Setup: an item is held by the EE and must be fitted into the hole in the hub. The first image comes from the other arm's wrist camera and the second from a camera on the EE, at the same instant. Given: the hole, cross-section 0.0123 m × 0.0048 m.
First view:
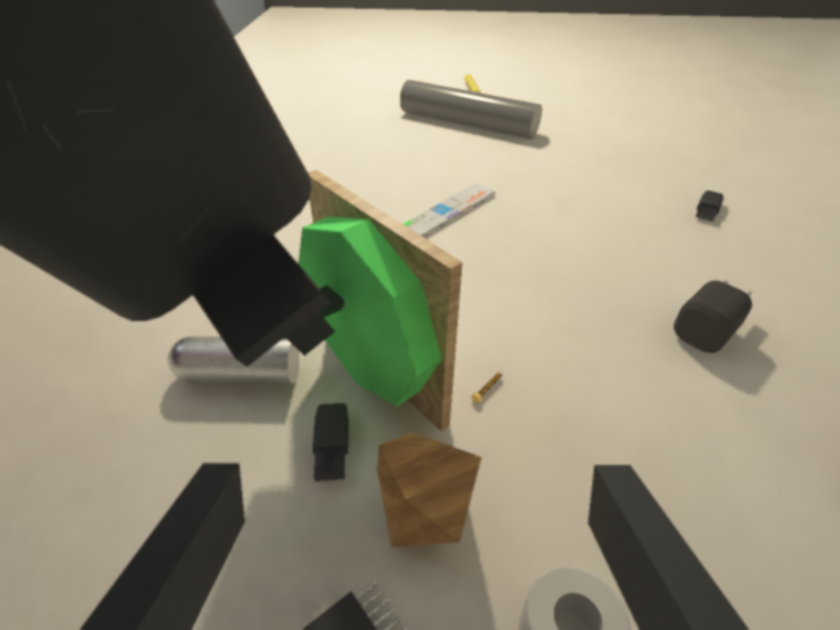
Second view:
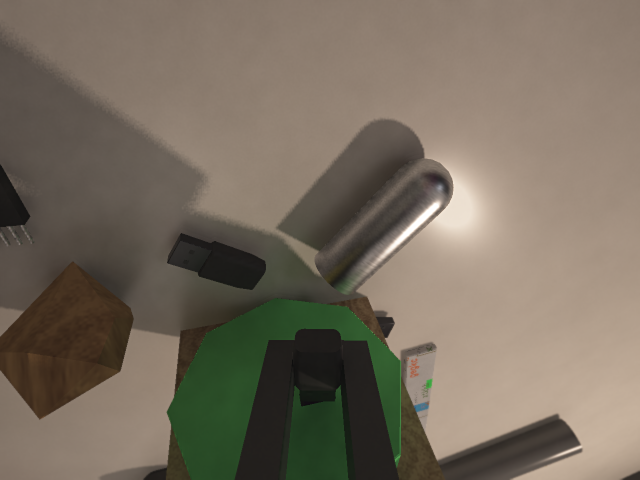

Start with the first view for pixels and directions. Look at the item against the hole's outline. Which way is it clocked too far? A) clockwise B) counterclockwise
A
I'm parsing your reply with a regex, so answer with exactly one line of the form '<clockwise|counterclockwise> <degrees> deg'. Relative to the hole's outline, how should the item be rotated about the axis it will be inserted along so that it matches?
counterclockwise 12 deg
